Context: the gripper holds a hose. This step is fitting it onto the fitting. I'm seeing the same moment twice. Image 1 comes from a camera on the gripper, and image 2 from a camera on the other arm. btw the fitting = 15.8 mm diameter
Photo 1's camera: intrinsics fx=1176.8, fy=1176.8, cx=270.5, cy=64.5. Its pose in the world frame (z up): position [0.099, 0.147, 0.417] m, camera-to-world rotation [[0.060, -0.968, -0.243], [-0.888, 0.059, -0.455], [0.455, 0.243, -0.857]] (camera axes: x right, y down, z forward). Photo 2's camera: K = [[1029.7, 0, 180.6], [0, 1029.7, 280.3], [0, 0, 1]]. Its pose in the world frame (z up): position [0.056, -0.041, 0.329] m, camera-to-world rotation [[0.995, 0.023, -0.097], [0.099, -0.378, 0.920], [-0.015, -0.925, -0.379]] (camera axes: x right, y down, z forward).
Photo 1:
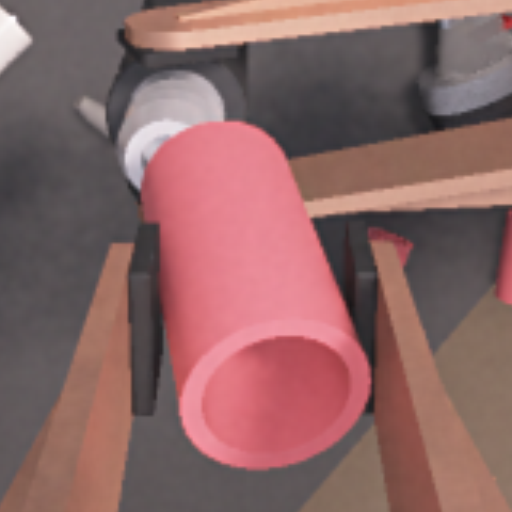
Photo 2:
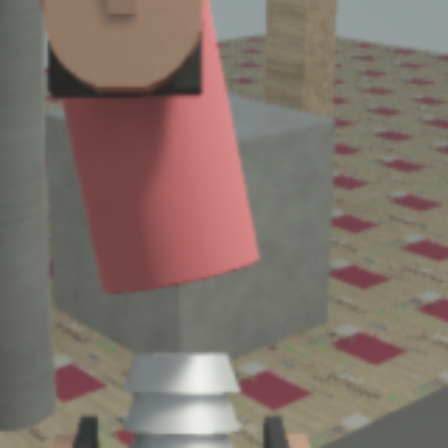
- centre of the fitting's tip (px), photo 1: (167, 160)
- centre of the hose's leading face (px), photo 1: (215, 185)
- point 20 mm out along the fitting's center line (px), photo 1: (156, 215)
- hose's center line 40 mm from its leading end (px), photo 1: (273, 385)
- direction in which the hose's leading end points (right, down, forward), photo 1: [-0.20, -0.45, 0.87]
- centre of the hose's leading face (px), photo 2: (180, 275)
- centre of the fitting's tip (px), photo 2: (181, 354)
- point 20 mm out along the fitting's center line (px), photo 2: (181, 207)
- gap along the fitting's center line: 10 mm
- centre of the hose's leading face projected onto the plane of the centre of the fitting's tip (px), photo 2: (180, 354)
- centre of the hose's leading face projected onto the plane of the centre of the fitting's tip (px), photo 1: (217, 159)
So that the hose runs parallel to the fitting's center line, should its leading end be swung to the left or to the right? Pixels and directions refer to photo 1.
right
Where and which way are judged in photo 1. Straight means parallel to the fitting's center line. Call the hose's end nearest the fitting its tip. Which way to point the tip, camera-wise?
Away from the camera.
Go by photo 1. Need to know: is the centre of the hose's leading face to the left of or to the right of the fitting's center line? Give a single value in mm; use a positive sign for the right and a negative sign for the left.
+7
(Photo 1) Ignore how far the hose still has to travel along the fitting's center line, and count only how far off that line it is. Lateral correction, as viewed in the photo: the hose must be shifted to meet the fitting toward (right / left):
Left
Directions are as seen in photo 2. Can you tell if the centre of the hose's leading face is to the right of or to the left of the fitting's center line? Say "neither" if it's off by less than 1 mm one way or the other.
neither
